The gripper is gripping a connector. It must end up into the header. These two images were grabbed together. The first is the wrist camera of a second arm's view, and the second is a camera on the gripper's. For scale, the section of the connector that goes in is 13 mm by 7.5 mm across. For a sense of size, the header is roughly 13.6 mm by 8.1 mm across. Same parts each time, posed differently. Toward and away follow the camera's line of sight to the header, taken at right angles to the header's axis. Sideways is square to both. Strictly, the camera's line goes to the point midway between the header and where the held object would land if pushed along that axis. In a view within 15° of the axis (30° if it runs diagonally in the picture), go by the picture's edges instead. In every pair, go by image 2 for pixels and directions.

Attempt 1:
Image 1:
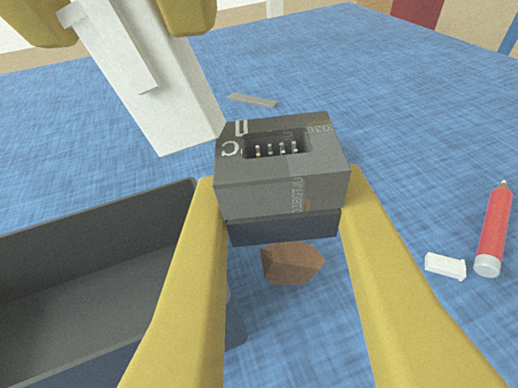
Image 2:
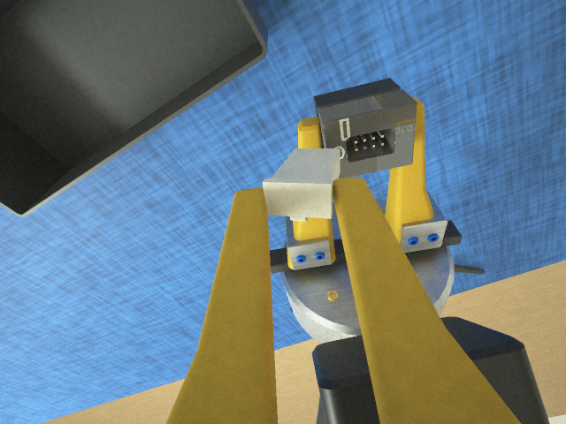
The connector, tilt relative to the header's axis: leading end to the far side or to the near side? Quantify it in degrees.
17° to the far side
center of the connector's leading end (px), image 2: [316, 161]

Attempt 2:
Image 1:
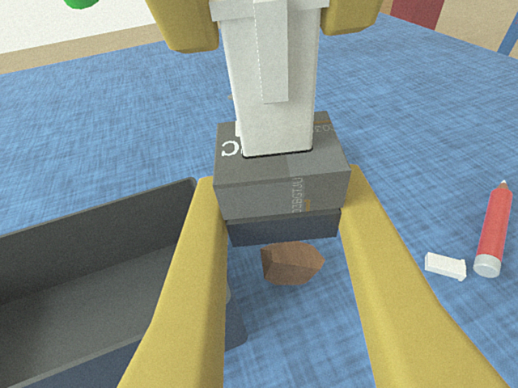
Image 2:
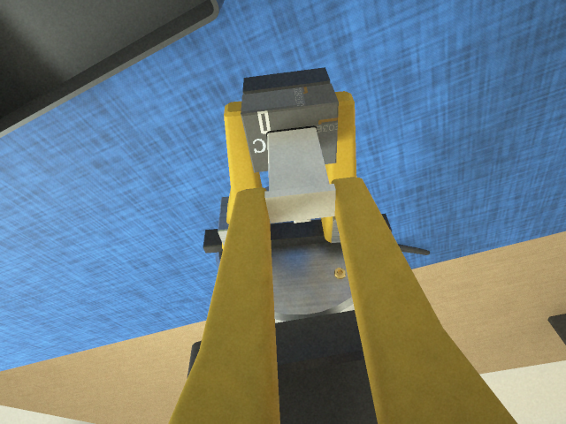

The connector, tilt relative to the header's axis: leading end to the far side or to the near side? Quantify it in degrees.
0°
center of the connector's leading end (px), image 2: [292, 141]

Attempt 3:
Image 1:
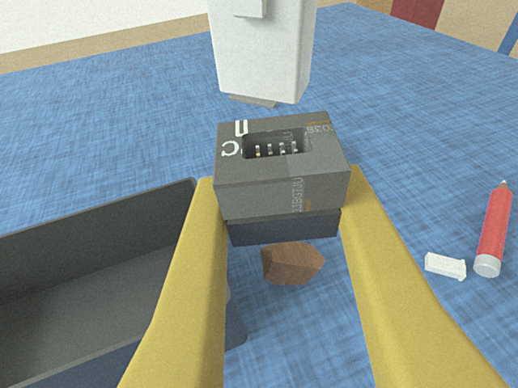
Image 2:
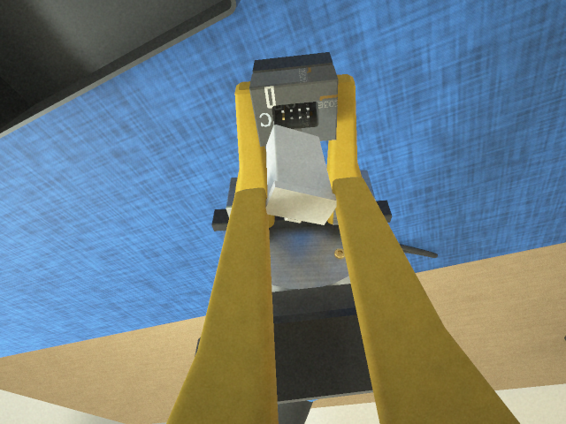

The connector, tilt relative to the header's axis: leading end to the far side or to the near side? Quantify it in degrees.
1° to the near side
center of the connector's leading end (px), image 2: [292, 141]

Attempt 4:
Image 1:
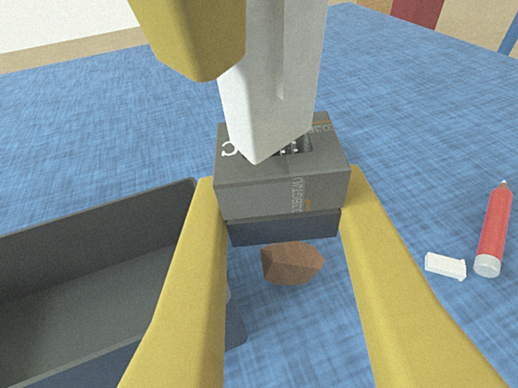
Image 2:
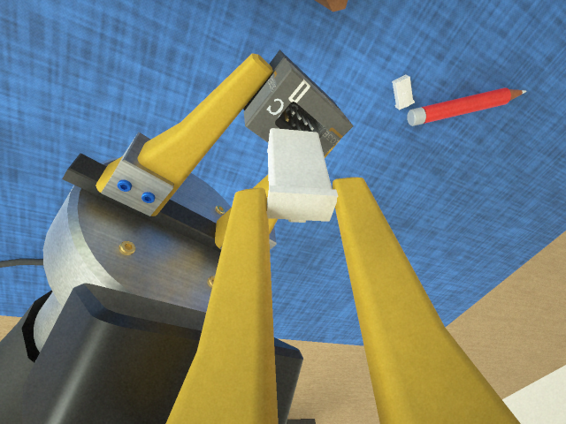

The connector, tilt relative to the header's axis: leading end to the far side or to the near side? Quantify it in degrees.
5° to the near side
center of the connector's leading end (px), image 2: [292, 141]

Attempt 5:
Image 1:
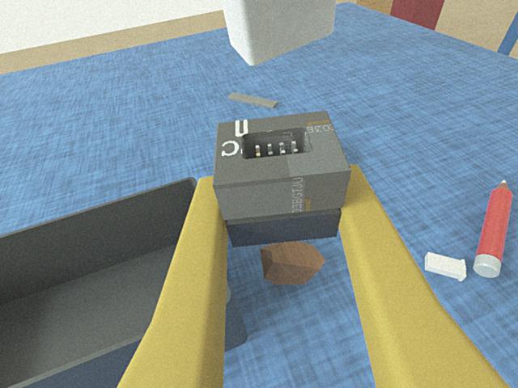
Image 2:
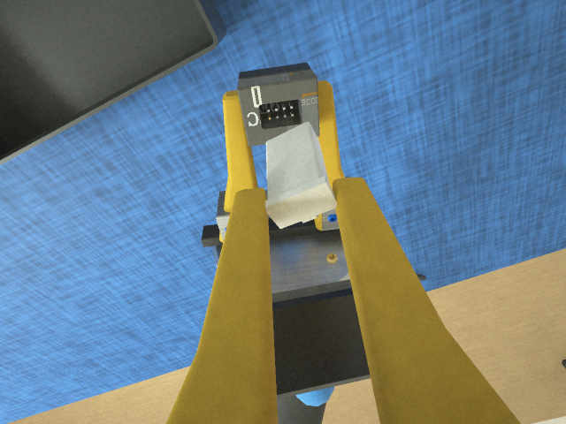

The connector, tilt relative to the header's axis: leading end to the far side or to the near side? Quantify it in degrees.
9° to the near side
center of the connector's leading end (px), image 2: [292, 141]
